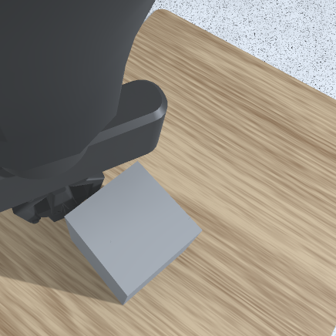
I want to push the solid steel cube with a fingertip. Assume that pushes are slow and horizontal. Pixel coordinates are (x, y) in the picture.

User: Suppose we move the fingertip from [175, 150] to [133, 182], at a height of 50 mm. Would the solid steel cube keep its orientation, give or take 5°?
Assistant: No.
